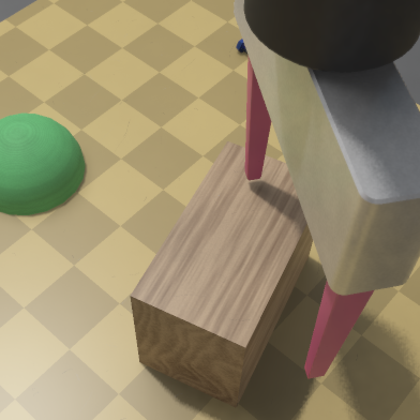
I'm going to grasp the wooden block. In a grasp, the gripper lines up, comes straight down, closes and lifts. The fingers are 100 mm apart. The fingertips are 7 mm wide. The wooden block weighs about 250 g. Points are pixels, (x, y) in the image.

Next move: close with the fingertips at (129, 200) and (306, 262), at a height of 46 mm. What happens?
It's held firmly, and lifts cleanly.
